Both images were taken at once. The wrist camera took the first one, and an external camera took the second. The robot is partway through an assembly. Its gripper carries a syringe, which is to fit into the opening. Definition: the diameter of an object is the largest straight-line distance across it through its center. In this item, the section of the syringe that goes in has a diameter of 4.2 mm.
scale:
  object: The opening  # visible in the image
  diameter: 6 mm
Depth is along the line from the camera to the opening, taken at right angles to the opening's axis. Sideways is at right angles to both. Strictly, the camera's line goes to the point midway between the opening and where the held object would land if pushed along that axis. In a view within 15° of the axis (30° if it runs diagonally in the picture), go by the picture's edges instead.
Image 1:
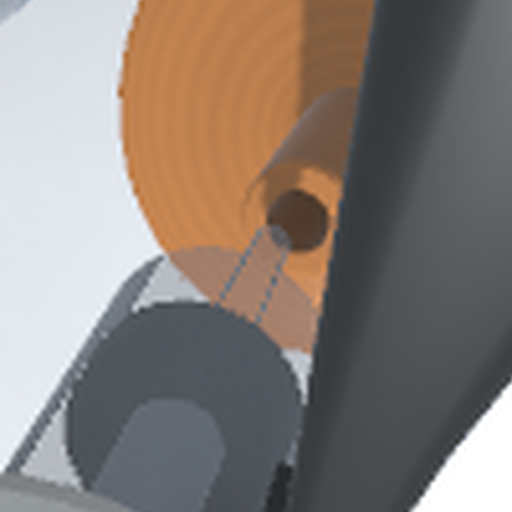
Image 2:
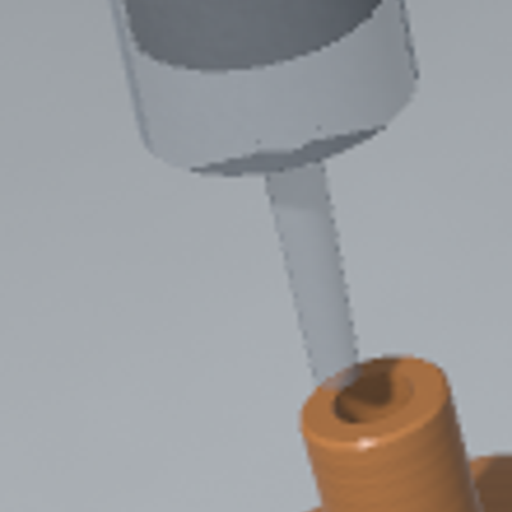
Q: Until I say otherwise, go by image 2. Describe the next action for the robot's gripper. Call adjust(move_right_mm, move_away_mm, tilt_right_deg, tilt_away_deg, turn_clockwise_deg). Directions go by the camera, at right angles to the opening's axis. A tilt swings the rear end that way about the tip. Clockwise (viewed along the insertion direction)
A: adjust(2.0, -0.1, -3, 2, 0)

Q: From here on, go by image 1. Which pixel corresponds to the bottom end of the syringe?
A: (272, 242)

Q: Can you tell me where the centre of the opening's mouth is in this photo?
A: (297, 222)

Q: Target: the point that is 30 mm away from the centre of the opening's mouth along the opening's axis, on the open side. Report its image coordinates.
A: (204, 369)

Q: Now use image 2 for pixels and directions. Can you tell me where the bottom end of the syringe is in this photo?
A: (337, 375)

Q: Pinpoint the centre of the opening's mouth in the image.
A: (373, 397)

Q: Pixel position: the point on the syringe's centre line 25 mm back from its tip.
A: (274, 77)

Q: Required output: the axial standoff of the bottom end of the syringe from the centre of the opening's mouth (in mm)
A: 2.7 mm

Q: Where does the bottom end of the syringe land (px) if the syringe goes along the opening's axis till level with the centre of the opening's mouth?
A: (345, 406)

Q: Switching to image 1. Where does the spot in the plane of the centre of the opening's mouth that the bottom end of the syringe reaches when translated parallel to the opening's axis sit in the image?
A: (279, 231)

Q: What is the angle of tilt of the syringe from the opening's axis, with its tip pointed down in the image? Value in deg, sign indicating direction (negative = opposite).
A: 0
